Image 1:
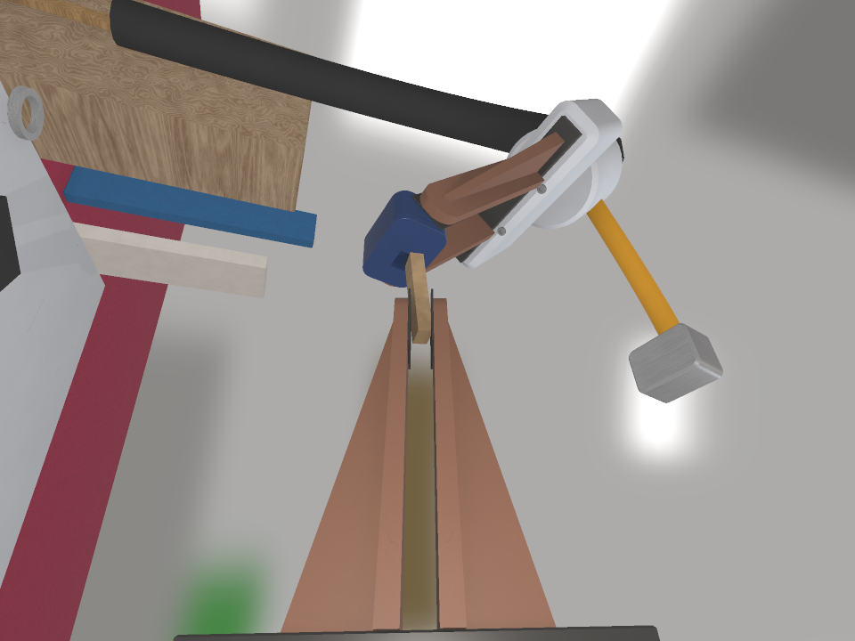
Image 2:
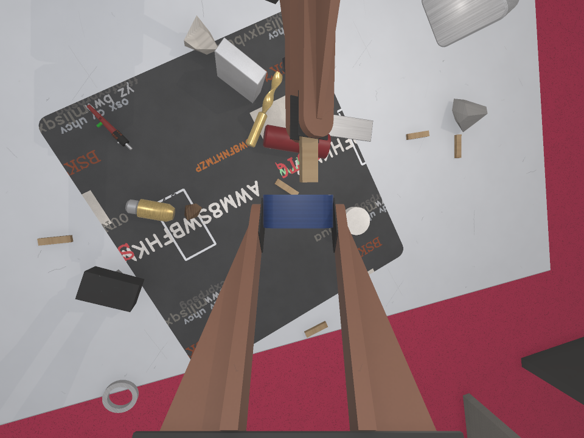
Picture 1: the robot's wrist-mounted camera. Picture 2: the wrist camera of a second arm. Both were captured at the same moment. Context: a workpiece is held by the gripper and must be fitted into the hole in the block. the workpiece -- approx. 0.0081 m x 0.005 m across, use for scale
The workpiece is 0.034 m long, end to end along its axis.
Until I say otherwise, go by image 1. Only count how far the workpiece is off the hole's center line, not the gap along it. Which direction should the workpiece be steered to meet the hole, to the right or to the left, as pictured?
It should be steered to the left.
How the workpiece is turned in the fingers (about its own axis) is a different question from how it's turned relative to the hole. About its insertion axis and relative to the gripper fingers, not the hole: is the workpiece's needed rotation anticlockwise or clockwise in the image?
anticlockwise
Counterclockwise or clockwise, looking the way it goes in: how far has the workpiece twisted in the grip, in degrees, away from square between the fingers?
clockwise, 14 degrees
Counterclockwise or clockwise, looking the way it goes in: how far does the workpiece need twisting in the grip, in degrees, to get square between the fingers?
counterclockwise, 14 degrees
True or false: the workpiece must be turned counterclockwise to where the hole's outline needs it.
False
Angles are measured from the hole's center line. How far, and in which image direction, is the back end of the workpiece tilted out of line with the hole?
3° to the right
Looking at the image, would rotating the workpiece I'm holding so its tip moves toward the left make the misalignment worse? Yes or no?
Yes
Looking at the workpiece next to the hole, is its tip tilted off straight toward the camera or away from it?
Its tip is tilted off toward the camera.
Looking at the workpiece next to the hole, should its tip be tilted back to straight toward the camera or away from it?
Its tip should be tilted back away from the camera.
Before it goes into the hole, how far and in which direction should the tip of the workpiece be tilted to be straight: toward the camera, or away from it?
3° away from the camera
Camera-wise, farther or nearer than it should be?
Nearer
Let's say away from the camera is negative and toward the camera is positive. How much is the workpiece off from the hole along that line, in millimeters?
+6.6 mm
